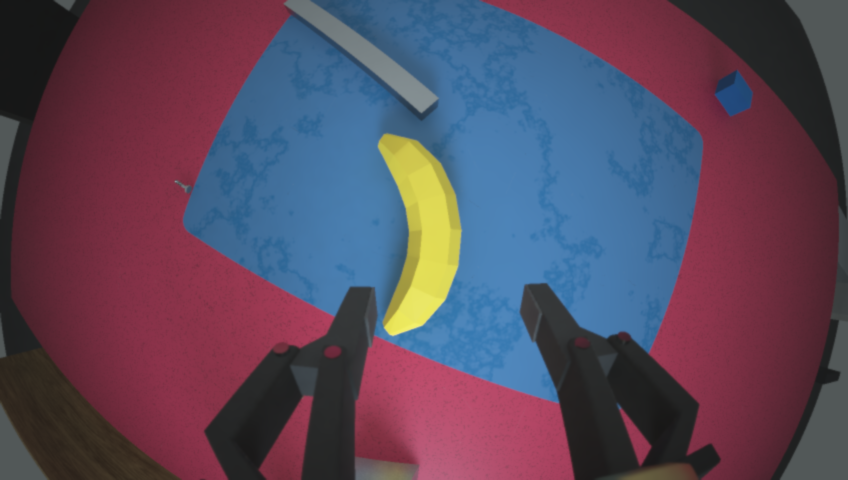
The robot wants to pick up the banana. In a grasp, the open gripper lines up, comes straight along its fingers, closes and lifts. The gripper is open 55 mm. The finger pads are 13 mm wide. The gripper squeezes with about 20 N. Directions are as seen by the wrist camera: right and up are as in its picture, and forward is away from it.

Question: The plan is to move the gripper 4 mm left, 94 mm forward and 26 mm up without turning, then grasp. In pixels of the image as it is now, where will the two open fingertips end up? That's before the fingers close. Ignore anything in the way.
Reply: (391, 235) and (473, 234)

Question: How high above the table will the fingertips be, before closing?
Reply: 10 mm

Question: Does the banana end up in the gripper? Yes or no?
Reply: Yes

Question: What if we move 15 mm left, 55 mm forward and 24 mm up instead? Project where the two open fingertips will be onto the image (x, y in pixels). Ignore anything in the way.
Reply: (364, 238) and (465, 237)

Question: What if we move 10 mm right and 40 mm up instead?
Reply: (402, 192) and (545, 193)

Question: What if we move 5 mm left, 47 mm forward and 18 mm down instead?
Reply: (381, 316) and (485, 314)

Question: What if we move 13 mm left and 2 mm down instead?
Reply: (341, 305) and (487, 304)

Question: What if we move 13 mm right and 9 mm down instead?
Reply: (412, 325) and (551, 319)

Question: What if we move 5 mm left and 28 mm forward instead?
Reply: (375, 289) and (493, 287)

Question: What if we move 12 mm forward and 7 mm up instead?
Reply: (380, 279) and (513, 276)
